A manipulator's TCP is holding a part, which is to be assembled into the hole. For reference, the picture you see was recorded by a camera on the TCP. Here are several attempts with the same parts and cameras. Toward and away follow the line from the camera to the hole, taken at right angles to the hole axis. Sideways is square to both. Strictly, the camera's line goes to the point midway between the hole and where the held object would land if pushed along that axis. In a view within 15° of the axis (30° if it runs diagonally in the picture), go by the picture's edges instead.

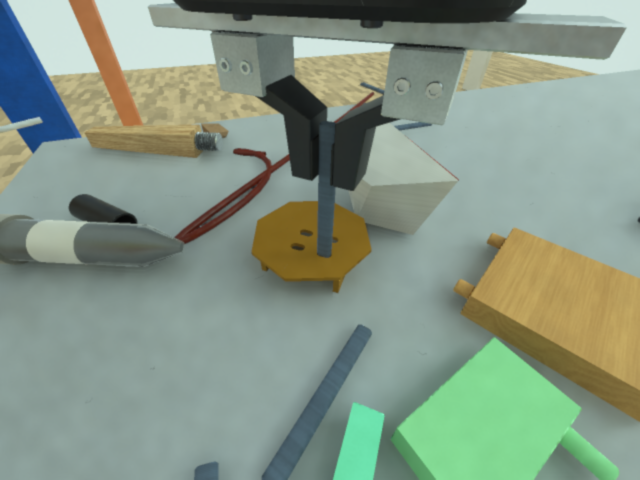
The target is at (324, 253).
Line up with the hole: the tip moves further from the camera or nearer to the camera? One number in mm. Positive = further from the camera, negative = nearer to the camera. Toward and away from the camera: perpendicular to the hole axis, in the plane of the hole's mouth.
0.0
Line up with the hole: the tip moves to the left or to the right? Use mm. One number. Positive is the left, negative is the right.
0.0
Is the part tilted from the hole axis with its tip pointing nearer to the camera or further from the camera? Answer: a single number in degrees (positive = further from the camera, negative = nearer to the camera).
0

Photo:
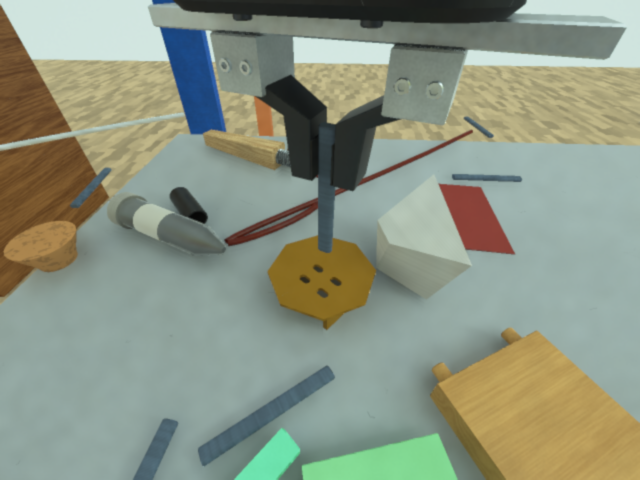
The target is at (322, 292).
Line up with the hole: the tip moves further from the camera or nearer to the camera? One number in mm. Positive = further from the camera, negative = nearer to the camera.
-4.5
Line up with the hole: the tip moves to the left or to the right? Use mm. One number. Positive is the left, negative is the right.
+0.7
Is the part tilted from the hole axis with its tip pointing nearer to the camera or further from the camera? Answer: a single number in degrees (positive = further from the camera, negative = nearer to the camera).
+4

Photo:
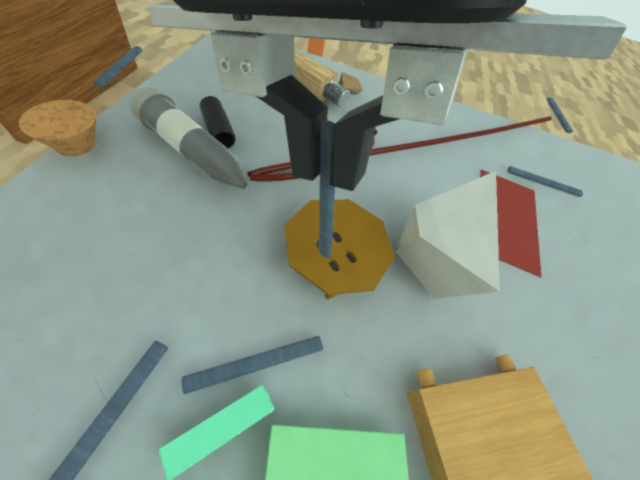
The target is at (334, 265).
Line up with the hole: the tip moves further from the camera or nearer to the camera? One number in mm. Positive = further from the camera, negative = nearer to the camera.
+3.1
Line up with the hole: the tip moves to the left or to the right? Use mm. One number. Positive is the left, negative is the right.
-6.6
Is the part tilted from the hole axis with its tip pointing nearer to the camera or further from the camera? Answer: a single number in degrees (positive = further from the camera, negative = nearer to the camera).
-11

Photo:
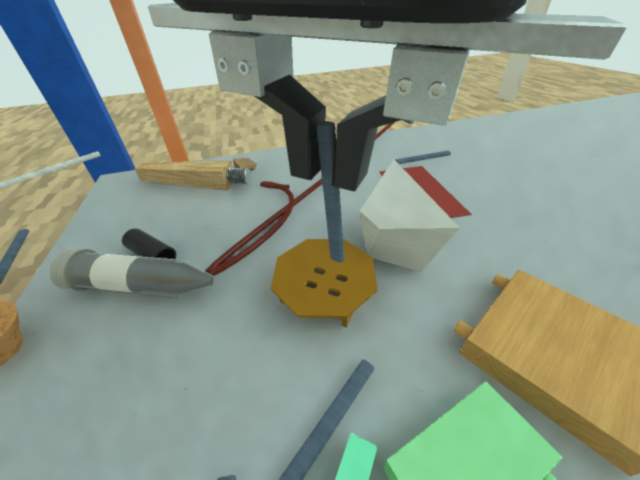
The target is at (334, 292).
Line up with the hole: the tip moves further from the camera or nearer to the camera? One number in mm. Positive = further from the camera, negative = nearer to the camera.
+3.0
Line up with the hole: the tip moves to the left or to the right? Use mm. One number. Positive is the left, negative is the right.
+1.9
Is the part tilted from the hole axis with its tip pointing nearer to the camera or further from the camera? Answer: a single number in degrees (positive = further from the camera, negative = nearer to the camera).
-2

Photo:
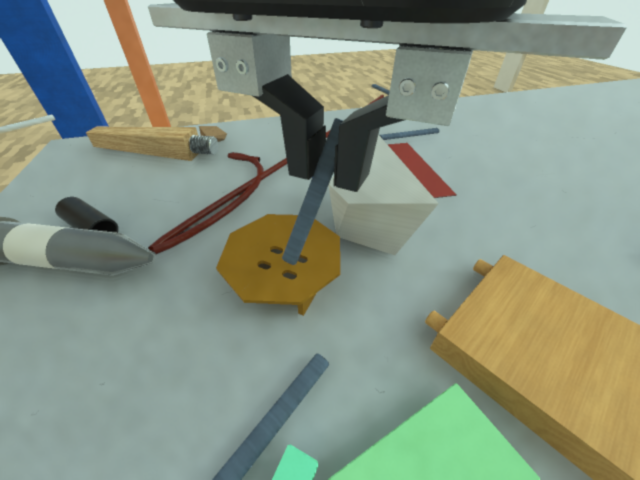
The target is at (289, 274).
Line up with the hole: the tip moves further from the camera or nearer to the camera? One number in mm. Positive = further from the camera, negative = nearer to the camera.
-1.6
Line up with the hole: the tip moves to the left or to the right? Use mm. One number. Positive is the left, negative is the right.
+0.4
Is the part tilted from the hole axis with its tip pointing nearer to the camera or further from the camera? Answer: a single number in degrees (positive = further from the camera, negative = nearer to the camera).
-11

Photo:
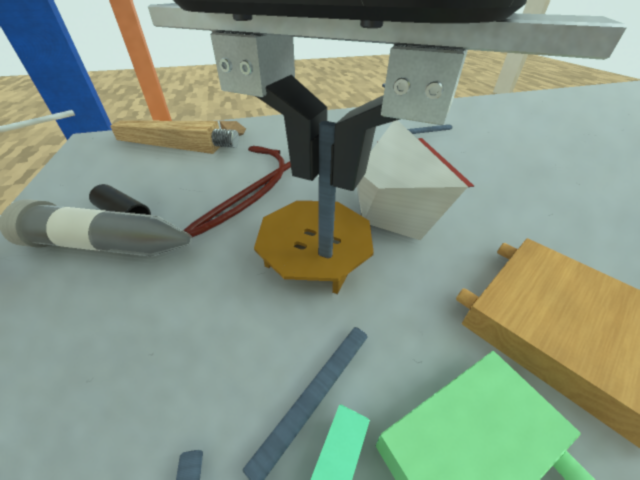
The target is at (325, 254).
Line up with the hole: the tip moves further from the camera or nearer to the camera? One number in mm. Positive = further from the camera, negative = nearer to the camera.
0.0
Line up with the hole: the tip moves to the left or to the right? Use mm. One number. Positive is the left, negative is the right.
0.0
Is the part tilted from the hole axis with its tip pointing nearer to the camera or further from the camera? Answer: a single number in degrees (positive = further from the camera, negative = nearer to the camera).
0

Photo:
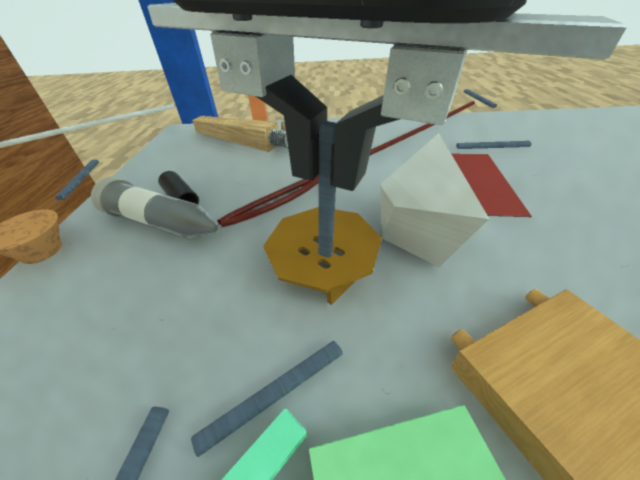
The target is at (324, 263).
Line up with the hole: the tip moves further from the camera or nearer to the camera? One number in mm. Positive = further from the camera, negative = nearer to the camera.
-0.9
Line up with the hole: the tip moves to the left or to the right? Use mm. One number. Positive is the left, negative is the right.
+0.8
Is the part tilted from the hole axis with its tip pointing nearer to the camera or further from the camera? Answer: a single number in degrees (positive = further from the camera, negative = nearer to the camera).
0

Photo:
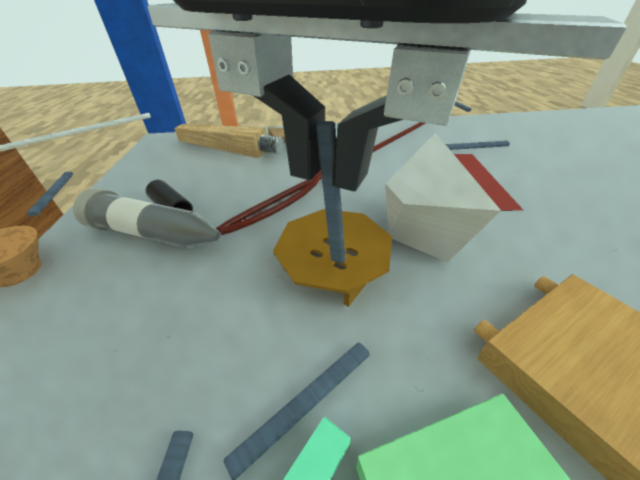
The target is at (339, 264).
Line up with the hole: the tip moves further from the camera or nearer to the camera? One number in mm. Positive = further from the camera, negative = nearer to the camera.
+1.3
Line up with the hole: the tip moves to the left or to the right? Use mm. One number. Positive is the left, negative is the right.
-0.7
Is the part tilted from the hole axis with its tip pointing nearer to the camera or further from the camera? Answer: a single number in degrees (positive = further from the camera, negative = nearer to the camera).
-3
